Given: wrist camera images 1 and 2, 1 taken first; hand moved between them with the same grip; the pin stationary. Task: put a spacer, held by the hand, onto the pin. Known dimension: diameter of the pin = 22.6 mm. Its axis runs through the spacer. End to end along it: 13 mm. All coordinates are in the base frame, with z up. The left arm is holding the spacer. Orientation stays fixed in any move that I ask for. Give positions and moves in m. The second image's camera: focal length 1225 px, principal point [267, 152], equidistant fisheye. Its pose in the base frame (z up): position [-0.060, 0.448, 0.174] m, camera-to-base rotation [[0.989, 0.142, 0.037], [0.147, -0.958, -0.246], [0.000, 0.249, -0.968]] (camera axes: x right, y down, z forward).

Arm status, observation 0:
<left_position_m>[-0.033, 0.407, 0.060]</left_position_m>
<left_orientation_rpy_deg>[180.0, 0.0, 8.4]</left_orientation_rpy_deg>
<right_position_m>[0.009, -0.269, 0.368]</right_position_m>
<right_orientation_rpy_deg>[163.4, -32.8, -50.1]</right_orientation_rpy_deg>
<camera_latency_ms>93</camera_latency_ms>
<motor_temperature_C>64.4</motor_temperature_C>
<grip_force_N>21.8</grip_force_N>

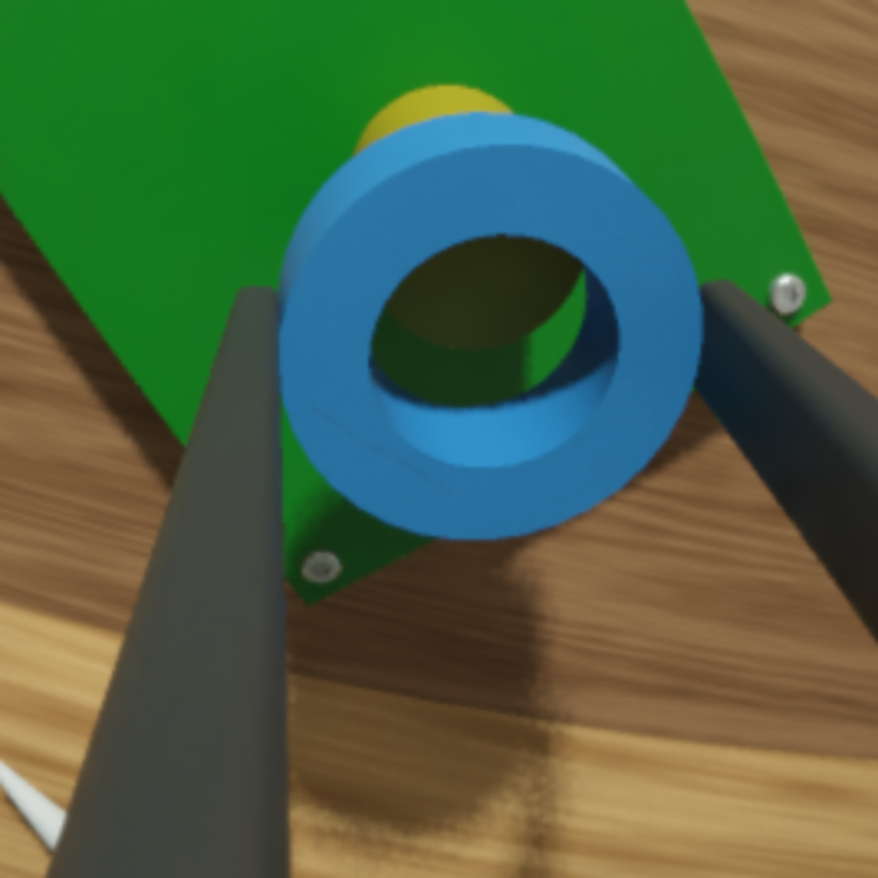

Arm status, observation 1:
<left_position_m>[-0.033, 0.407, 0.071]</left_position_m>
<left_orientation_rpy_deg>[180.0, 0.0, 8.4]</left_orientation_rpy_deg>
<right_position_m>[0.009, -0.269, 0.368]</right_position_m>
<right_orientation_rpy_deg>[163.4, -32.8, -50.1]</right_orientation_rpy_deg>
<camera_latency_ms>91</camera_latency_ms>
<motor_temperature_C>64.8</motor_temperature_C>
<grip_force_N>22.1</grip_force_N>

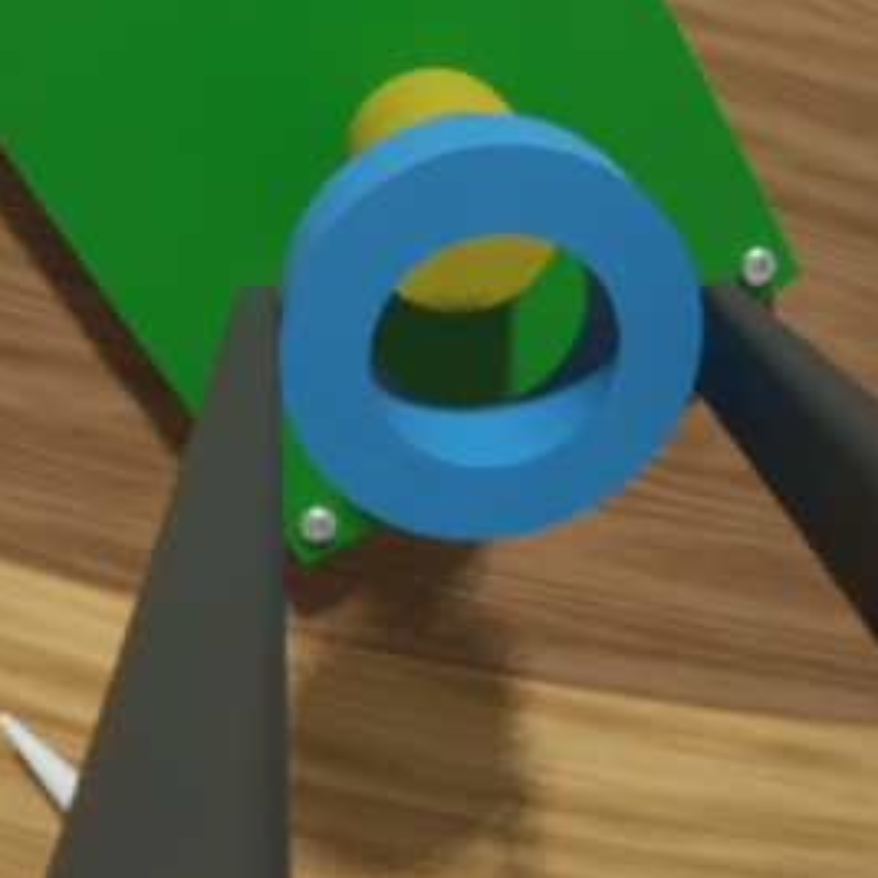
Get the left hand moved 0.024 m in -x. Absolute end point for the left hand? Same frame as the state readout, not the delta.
[-0.057, 0.407, 0.071]
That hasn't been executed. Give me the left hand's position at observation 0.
[-0.033, 0.407, 0.060]
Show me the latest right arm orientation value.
[163.4, -32.8, -50.1]
